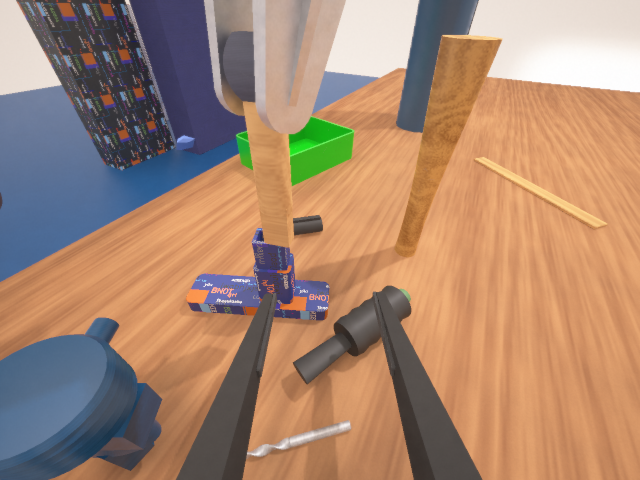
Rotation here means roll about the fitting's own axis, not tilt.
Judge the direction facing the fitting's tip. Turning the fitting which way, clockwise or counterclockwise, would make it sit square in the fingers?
counterclockwise
